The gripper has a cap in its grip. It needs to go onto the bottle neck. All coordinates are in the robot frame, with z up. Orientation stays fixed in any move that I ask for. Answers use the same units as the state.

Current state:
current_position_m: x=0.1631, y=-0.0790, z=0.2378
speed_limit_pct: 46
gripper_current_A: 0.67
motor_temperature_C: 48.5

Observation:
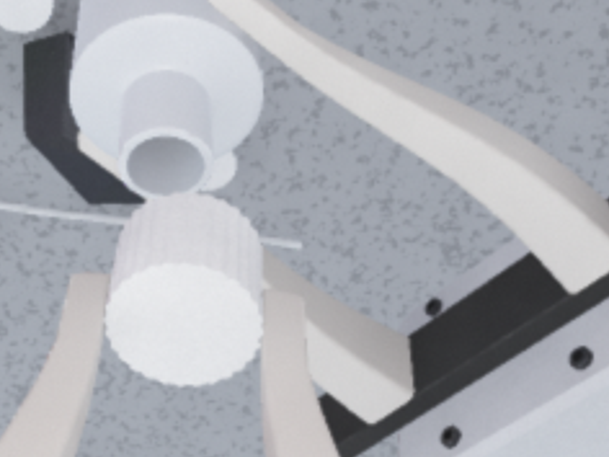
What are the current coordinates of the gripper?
x=0.1631, y=-0.0790, z=0.2378
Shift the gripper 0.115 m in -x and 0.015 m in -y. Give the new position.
x=0.0481, y=-0.0940, z=0.2378
